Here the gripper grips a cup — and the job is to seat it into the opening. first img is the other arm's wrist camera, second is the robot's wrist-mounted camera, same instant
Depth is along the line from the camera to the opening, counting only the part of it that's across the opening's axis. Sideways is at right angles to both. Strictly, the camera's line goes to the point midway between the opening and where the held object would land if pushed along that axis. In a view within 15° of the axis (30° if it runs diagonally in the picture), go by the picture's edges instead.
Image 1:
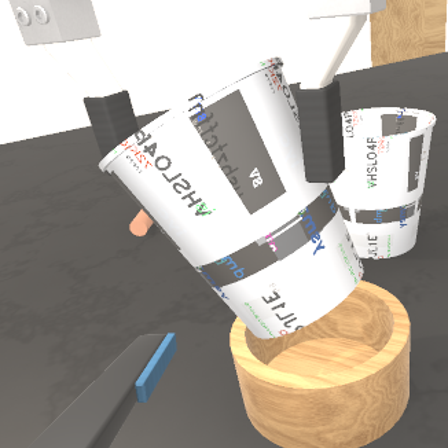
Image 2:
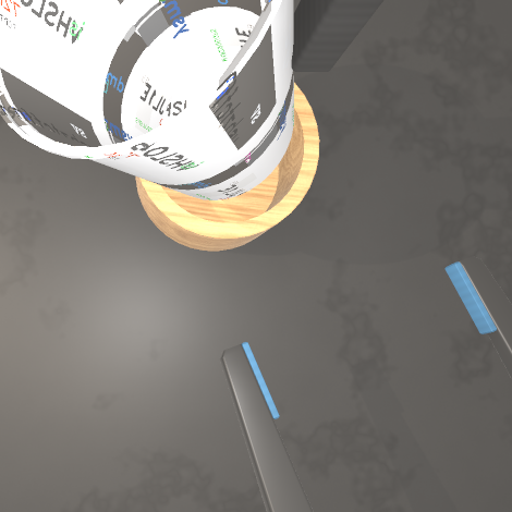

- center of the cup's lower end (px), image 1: [306, 297]
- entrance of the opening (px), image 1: [318, 323]
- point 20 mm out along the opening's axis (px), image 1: [313, 281]
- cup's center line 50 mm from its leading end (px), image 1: [238, 188]
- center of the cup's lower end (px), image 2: [221, 130]
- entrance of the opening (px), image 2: [226, 145]
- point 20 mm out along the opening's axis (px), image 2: [238, 122]
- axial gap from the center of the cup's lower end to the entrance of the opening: 11.2 mm
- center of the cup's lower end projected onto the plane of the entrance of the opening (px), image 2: [216, 142]
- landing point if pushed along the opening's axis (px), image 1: [309, 320]

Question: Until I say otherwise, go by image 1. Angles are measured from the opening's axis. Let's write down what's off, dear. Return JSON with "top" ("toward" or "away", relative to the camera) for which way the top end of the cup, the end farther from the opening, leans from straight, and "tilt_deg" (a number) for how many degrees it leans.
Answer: {"top": "away", "tilt_deg": 12}

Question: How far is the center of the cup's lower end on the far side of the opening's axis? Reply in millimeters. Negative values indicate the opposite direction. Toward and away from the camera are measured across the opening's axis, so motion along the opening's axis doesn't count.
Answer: 2.6

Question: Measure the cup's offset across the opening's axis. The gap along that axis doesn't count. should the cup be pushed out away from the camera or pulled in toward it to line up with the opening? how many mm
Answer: pulled in toward the camera, 2.6 mm

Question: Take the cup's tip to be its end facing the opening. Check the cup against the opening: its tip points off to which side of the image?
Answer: Right

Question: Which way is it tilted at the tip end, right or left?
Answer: right
